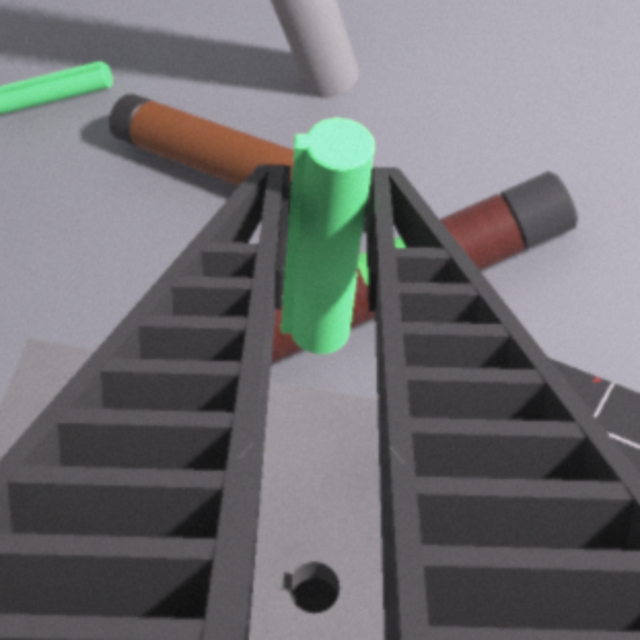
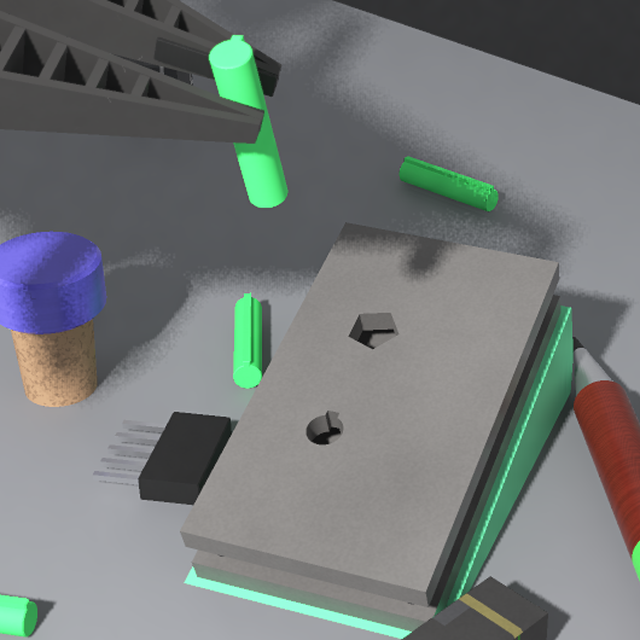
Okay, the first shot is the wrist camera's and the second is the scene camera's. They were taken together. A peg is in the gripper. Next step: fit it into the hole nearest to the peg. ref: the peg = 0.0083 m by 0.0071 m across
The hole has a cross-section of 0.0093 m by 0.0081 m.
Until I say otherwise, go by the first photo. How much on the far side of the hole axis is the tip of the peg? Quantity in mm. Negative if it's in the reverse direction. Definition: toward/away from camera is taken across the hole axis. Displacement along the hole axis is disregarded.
-0.2
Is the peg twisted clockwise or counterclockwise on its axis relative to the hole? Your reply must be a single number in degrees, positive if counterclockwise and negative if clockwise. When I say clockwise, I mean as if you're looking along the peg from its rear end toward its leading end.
+9
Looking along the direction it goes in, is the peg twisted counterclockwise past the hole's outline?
Yes.
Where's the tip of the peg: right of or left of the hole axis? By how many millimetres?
0.0 mm
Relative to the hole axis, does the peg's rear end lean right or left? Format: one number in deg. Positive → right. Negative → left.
+3
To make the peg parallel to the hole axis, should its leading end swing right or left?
right
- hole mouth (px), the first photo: [314, 587]
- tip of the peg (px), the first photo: [319, 329]
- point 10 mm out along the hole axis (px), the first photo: [315, 557]
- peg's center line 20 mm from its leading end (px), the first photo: [331, 224]
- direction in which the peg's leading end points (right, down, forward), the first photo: [-0.07, 0.75, 0.65]
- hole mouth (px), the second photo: [324, 429]
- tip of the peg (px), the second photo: [268, 194]
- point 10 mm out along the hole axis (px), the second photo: [317, 400]
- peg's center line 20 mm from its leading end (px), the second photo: [246, 113]
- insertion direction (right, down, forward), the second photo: [0.06, 0.66, 0.75]
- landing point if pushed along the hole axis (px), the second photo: [324, 429]
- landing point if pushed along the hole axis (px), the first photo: [314, 588]
